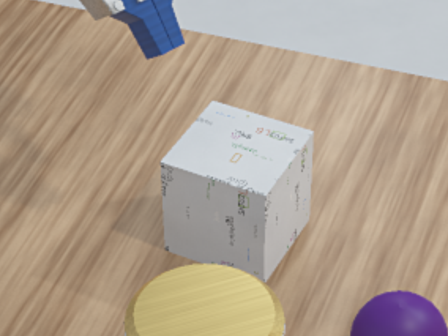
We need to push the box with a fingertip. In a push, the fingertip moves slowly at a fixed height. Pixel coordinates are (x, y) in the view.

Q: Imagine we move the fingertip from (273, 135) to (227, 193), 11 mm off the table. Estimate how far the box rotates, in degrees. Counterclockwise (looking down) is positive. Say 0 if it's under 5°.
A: 27
